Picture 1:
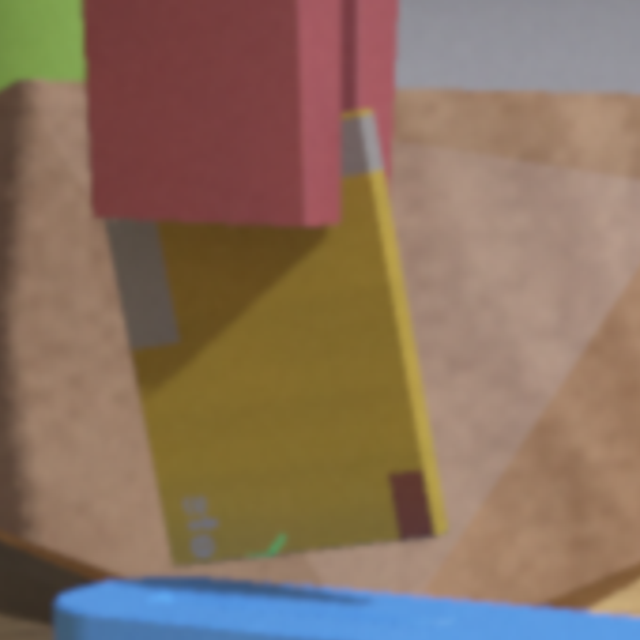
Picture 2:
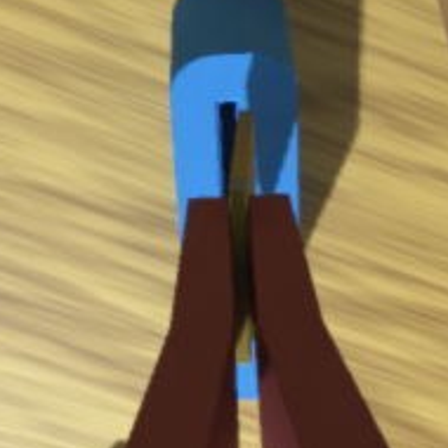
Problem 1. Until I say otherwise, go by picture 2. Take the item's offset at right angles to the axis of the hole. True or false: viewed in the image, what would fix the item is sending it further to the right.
False
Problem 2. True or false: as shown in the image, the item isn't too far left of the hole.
True
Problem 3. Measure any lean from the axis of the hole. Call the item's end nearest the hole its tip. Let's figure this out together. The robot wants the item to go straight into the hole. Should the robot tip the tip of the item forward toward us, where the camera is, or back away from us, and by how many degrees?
Forward toward us, 10 degrees.
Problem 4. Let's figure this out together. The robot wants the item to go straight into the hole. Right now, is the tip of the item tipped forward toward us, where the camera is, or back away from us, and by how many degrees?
Back away from us, 10 degrees.
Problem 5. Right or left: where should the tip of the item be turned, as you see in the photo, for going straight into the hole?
left
